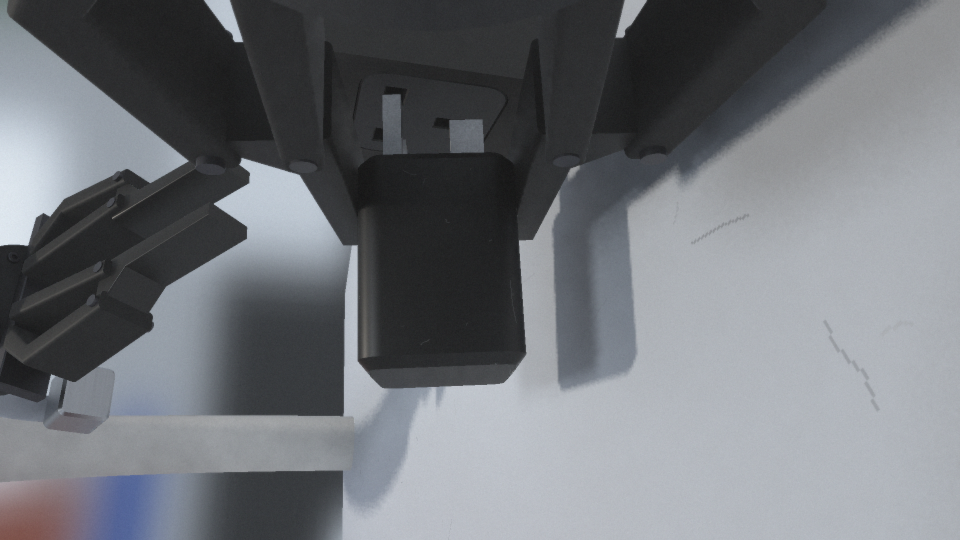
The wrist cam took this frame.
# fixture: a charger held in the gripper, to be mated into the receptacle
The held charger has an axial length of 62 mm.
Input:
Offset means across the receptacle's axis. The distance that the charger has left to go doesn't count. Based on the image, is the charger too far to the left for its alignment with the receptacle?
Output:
No

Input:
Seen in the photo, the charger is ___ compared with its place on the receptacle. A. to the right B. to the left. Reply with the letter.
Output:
A

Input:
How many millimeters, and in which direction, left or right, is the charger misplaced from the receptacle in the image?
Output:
2.7 mm, right

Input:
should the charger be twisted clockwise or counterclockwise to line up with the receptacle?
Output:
clockwise

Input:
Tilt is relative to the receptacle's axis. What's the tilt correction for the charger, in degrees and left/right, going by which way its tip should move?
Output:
3° right

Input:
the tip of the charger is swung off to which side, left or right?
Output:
left

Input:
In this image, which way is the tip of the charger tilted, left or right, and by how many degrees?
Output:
Left, 3 degrees

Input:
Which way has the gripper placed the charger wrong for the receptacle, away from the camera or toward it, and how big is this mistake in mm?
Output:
Toward the camera, 14.5 mm.
